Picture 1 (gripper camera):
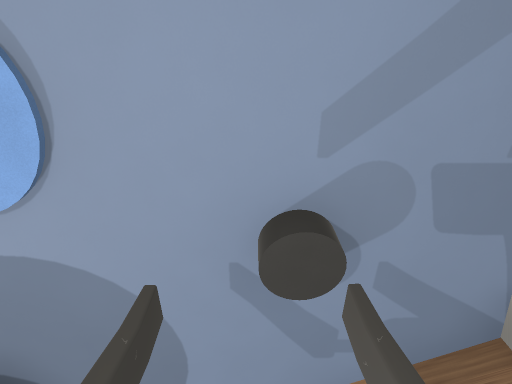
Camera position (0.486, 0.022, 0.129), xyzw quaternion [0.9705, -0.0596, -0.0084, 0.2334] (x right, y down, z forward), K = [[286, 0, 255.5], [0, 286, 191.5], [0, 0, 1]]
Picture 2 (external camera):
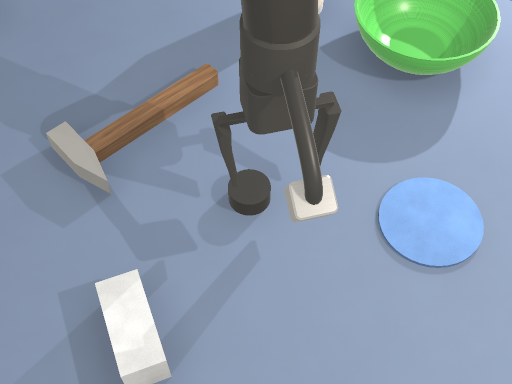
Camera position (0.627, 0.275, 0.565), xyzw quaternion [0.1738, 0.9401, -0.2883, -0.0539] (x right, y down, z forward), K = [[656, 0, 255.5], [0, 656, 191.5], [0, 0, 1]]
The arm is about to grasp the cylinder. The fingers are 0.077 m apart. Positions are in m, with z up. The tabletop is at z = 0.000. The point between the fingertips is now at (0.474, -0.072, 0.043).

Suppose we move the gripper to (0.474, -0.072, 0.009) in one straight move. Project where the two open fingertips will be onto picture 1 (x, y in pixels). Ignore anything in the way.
(179, 250) and (326, 249)

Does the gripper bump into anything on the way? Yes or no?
Yes

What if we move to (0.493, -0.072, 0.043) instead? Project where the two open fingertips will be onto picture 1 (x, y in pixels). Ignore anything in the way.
(204, 298) and (390, 297)

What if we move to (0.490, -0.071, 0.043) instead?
(196, 297) and (382, 296)

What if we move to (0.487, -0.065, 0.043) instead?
(186, 287) and (376, 286)

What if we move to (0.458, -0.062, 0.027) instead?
(129, 262) and (299, 261)

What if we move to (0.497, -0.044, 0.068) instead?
(186, 294) and (449, 293)
